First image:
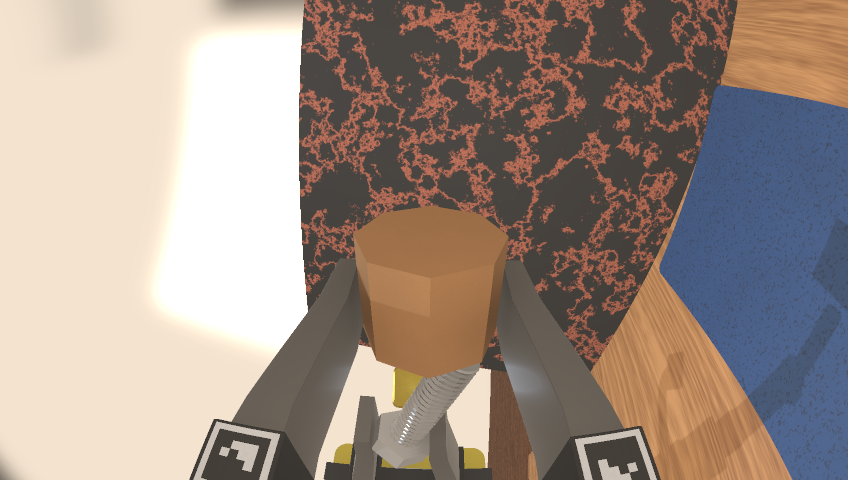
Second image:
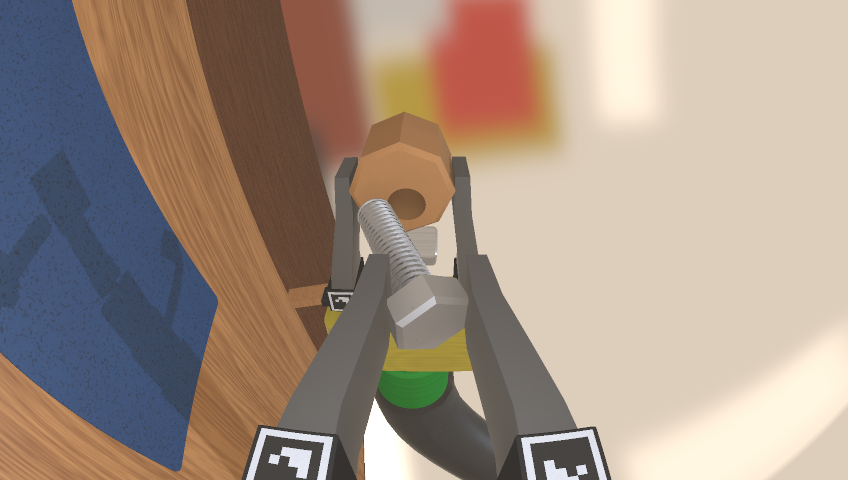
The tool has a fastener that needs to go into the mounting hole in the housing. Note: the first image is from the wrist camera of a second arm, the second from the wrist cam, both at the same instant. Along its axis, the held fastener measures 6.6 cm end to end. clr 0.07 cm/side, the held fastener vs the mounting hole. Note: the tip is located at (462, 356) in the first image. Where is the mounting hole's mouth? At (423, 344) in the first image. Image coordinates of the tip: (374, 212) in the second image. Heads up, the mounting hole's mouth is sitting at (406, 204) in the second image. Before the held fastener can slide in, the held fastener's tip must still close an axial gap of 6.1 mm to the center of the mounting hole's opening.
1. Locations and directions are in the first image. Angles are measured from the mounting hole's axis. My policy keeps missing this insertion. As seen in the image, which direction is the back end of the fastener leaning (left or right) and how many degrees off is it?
Left, 23.4 degrees
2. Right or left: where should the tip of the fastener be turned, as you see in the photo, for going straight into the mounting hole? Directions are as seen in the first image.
left
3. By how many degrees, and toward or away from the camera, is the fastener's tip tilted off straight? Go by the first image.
2.9 degrees, away from the camera.
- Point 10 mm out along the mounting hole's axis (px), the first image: (423, 363)
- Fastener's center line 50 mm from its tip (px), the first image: (409, 428)
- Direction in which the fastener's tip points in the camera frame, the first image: [0.40, -0.82, -0.40]
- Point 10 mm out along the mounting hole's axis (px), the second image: (405, 217)
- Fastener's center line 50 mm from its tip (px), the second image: (416, 293)
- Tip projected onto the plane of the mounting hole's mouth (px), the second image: (375, 204)
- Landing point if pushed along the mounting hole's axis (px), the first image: (463, 344)
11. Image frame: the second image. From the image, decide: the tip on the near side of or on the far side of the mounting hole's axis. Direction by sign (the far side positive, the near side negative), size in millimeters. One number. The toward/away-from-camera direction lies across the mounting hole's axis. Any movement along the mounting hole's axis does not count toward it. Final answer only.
2
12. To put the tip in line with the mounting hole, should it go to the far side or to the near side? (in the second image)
Near side
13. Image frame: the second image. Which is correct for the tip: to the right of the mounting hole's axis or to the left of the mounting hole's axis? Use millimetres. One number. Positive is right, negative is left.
-14
